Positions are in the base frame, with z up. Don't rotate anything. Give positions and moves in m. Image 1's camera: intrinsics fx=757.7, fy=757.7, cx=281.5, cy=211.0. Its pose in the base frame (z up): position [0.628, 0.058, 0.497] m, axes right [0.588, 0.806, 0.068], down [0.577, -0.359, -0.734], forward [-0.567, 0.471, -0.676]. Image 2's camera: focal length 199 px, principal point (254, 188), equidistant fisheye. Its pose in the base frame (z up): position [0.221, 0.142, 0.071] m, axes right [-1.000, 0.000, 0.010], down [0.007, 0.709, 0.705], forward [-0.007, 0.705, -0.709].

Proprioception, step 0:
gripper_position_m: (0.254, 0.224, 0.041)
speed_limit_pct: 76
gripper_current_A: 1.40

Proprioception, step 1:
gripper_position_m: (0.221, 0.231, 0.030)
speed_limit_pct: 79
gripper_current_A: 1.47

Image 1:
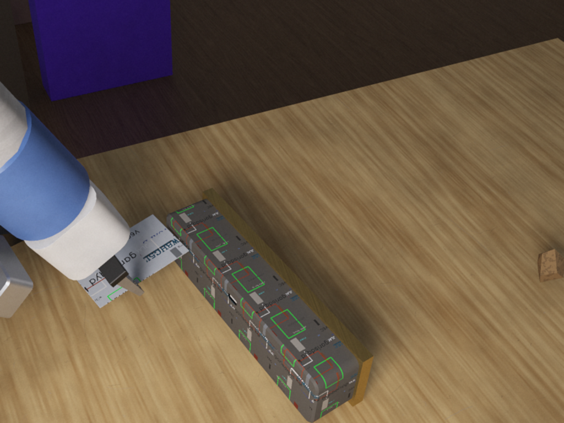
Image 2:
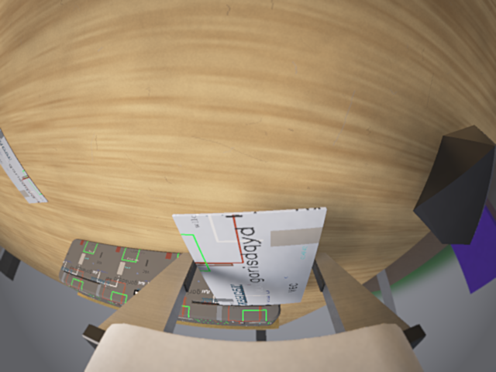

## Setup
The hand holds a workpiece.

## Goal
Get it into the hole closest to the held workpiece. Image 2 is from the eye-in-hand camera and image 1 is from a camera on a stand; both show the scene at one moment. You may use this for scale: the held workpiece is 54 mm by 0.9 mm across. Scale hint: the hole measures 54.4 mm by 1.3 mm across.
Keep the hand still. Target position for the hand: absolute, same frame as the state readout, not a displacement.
(0.221, 0.231, 0.030)
